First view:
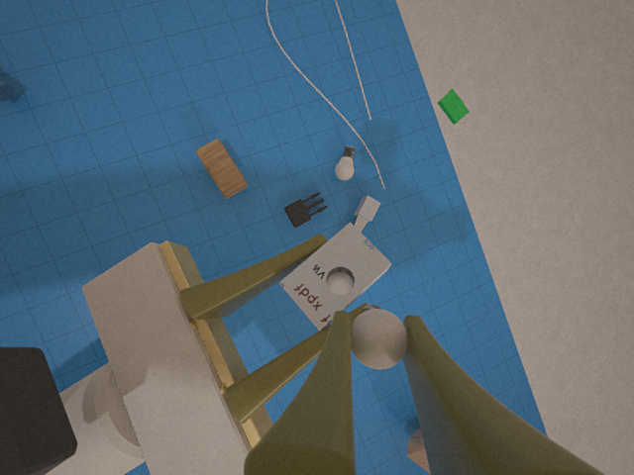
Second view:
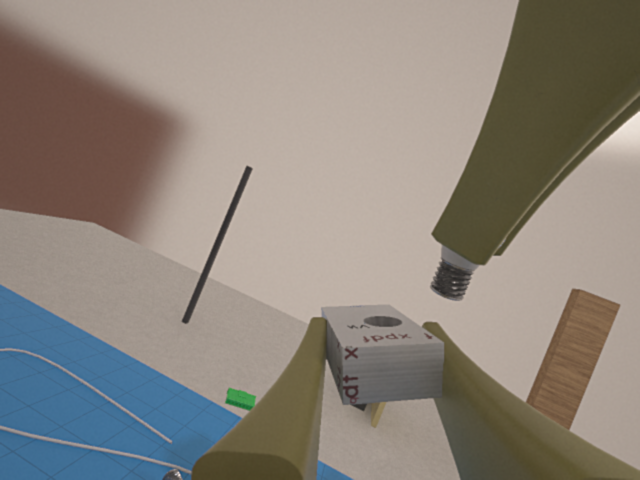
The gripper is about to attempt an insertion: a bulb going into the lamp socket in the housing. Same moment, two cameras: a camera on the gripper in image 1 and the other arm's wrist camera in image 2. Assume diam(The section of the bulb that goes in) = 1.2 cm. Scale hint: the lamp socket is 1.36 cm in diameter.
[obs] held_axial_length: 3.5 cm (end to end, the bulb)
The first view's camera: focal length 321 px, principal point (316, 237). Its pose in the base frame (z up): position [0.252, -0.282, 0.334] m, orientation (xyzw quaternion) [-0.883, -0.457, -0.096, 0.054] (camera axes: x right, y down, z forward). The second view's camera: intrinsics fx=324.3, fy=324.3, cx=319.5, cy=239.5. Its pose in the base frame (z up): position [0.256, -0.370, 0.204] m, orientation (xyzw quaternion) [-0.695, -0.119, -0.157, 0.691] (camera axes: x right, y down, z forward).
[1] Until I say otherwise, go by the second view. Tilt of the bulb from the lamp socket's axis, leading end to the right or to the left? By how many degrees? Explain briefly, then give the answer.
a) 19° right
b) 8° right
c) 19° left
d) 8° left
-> Leading end at (445, 293)
10 mm back along its center line: (456, 267)
If it were straight, that would be at (445, 264)
The difference has a component of 9.9 px to the right
At about 3.09 px/mm, that's 9.9 / 3.09 = 3.2 mm
Its rear end leans asin(3.2 / 10) = 19° that way, so its leading end points to the left
=> c
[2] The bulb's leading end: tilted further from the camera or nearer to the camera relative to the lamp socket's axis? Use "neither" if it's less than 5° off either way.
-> Further
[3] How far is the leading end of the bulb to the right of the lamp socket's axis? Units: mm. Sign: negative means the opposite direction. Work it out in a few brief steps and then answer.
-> Leading end at (445, 293), lamp socket at (382, 321)
Gap along the axis ≈ 9.7 mm
Pushed straight in, it lands at (445, 320)
Its miss has a component of 63.0 px to the right
Scale that way ≈ 2.96 px/mm
Offset = 63.0 / 2.96 = 21.3 mm
=> 21.3
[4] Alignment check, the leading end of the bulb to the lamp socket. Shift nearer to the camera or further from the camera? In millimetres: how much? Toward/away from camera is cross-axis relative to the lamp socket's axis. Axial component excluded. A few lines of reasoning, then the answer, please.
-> Leading end at (445, 293), lamp socket at (382, 321)
Gap along the axis ≈ 9.7 mm
Pushed straight in, it lands at (445, 320)
Its miss has a component of 5.2 px further from the camera
Scale that way ≈ 0.79 px/mm
Offset = 5.2 / 0.79 = 6.6 mm
=> 6.6 mm nearer
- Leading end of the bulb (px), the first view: (372, 317)
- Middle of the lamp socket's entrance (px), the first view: (340, 280)
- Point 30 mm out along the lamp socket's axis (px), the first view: (342, 265)
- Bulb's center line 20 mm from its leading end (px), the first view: (376, 333)
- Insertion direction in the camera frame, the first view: [0.04, 0.32, 0.95]
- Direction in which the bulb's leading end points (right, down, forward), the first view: [0.09, -0.04, 1.00]
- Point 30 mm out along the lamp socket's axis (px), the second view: (382, 235)
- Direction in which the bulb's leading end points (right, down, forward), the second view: [-0.25, 0.93, 0.28]
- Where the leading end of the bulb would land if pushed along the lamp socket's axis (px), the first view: (369, 319)
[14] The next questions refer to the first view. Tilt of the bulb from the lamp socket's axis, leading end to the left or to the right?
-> Right
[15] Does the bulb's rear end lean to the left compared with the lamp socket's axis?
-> Yes
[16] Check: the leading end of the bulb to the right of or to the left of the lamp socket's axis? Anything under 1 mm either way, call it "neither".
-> Right
